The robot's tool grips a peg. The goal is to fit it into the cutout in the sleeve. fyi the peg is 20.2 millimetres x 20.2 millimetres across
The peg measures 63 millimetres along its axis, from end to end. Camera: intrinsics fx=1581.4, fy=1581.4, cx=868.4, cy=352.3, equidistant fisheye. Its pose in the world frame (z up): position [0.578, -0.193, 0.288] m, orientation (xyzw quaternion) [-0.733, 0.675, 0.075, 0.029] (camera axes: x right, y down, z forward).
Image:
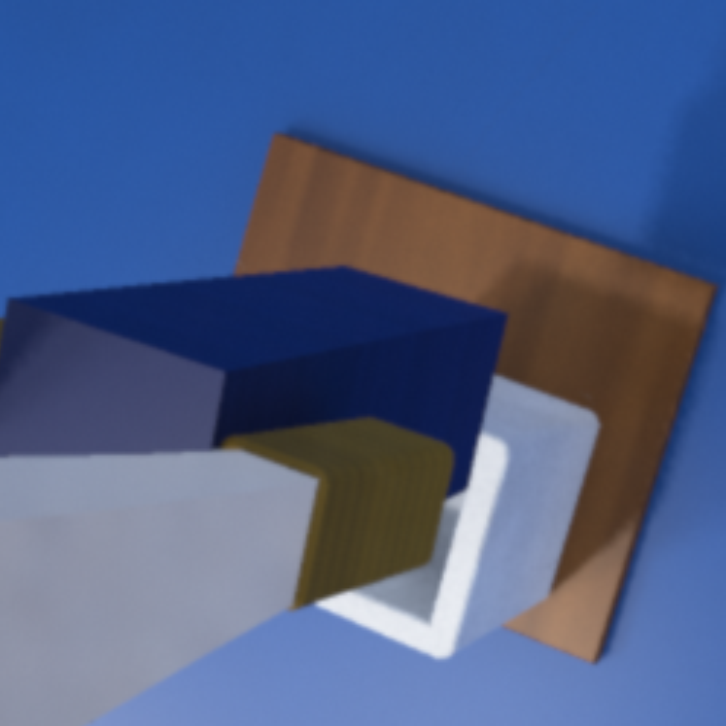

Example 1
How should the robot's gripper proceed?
Swing the peg's rear end 2° toward the top of the picture and 2° further from the camera, pivoting on its tip. Turn it 3° clockwise, as seen from its rear end. Move the peg 1.44 cm toward the bottom of the picture and 1.65 cm further from the camera. Then guide it straight in.
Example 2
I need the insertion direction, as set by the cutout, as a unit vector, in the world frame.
[0.00, 0.00, -1.00]
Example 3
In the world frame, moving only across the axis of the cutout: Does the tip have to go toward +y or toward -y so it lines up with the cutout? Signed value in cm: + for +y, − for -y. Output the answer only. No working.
1.08
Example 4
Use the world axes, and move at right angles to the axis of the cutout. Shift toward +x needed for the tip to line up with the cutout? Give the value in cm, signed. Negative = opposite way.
-1.91
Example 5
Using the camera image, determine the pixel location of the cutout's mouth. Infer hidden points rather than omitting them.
(376, 513)
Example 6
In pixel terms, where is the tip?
(405, 377)
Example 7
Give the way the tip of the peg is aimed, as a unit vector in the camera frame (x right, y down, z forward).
[0.11, -0.09, 0.99]
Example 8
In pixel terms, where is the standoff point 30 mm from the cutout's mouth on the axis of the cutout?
(254, 555)
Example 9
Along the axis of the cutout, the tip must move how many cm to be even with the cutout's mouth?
1.63 cm
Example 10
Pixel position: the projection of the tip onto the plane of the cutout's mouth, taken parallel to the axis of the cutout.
(462, 367)
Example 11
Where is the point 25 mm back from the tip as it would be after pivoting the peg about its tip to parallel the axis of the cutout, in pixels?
(295, 396)
